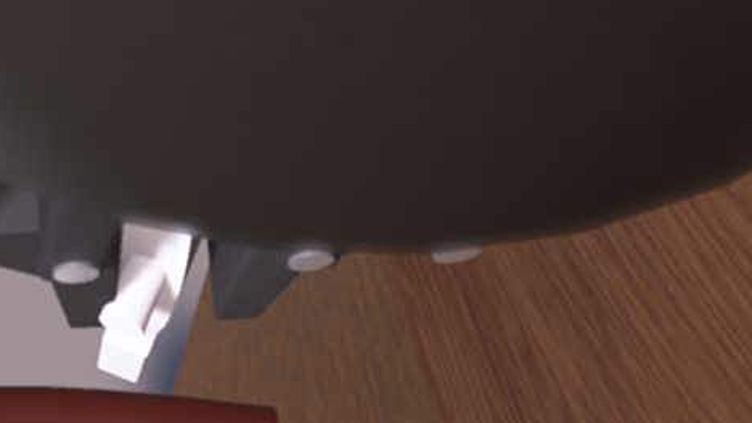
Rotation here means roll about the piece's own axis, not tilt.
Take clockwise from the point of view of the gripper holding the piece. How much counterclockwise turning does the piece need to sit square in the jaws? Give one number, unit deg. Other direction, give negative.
26
